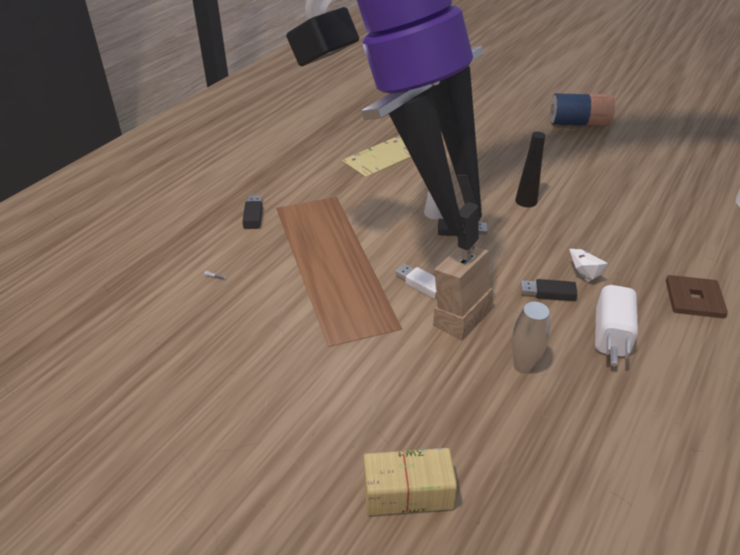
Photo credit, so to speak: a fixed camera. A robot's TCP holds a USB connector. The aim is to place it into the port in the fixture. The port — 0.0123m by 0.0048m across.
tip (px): (468, 254)
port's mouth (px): (466, 259)
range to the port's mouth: 48.9 cm
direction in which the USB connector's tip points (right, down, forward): [0.13, 0.68, 0.73]
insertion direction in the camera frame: [0.13, 0.80, 0.58]
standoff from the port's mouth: 0.0039 m
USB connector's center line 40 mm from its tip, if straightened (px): (466, 205)
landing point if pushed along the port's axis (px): (468, 259)
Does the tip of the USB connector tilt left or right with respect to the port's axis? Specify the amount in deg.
left, 1.0°
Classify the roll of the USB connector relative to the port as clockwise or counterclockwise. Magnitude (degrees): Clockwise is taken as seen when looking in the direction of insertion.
0.0°
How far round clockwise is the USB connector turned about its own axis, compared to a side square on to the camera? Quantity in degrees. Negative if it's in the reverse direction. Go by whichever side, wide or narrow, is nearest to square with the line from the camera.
+32.9
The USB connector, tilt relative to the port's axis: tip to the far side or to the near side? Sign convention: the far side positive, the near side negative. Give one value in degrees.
+11.0
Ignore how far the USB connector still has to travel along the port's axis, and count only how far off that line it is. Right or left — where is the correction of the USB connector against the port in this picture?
Left
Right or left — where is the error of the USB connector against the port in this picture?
Right
